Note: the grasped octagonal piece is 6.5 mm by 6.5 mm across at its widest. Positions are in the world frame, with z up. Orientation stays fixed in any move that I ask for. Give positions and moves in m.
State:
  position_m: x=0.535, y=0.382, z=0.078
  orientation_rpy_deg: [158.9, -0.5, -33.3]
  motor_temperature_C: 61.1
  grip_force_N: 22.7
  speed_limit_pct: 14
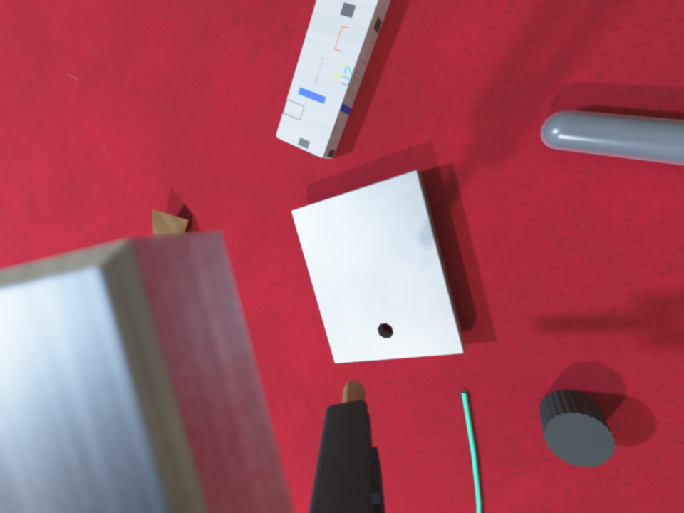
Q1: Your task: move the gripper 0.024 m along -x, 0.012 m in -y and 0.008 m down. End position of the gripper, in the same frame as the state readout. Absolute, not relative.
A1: x=0.511, y=0.370, z=0.070
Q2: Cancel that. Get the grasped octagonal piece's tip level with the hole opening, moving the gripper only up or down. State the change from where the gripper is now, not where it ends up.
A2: x=0.000, y=0.000, z=-0.044
